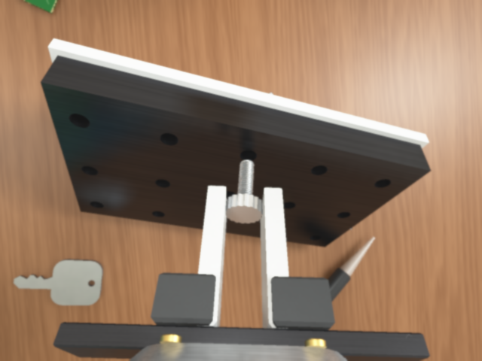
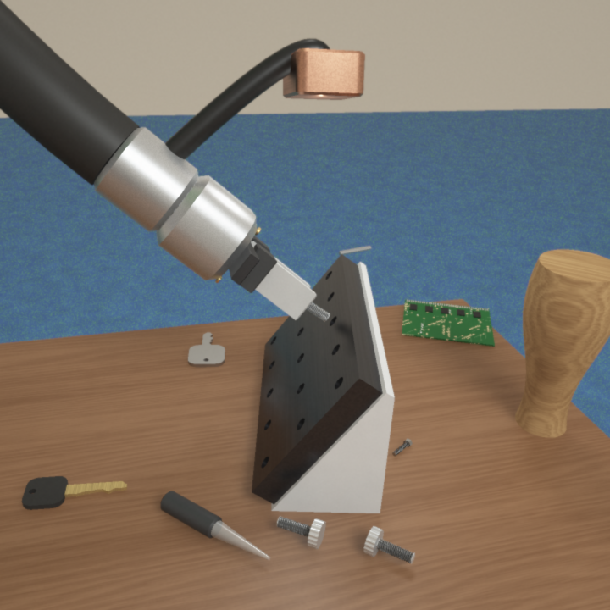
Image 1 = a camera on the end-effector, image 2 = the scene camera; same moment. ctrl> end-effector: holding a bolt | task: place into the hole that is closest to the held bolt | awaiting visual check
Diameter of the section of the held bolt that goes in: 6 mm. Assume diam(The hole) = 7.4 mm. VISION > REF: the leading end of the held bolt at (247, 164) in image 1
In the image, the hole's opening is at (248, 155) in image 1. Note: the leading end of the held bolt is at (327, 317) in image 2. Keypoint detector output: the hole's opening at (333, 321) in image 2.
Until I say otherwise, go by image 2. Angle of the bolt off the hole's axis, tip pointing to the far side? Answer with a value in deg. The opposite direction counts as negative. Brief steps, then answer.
Tip at (327, 317)
10 mm back along its center line: (314, 309)
If it were straight, that would be at (314, 309)
The difference has a component of 0.2 px to the far side
At about 0.48 px/mm, that's 0.2 / 0.48 = 0.4 mm
Its rear end leans asin(0.4 / 10) = 2° that way, so its tip points to the near side
Answer: -2
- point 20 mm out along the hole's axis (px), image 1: (247, 195)
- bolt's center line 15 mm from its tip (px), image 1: (245, 194)
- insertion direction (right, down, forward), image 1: [0.02, -0.82, 0.57]
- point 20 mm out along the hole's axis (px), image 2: (307, 304)
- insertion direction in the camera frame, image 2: [0.80, 0.53, 0.28]
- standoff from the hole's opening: 4.3 mm
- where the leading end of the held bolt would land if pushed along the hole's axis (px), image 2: (332, 321)
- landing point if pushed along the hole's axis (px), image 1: (247, 156)
